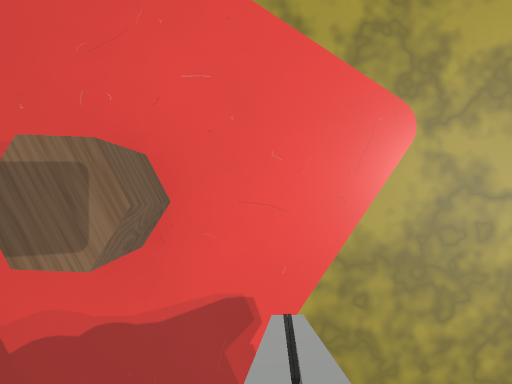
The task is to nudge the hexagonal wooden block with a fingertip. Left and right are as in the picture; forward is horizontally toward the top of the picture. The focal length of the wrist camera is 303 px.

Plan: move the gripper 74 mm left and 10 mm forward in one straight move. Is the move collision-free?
Yes
